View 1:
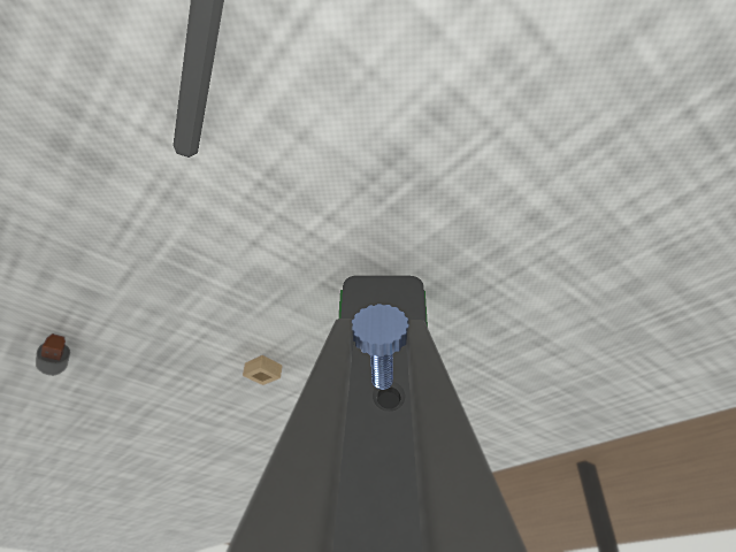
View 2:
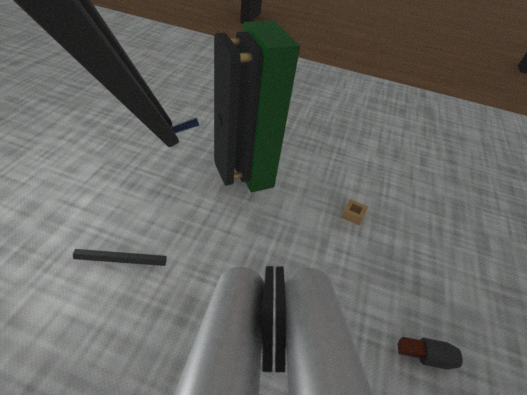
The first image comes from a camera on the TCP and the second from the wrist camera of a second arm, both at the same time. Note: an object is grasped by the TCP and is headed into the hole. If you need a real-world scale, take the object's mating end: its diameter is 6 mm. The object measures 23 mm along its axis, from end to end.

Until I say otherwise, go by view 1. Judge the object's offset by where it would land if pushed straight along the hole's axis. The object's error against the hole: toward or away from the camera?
Toward
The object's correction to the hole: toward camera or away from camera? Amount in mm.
Away from camera, 2.9 mm.
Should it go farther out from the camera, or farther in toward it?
Farther out from the camera, 2.9 mm.
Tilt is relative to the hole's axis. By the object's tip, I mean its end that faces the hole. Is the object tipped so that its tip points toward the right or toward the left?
Its tip points toward the right.
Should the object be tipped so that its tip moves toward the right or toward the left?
Its tip should move toward the left.
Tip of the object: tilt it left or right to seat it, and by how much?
Left by 3°
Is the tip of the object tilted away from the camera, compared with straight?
No
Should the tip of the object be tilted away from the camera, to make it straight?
Yes
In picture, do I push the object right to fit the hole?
Yes
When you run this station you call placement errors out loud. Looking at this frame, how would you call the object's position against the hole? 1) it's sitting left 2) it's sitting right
1
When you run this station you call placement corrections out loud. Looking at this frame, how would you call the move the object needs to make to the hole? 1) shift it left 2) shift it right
2
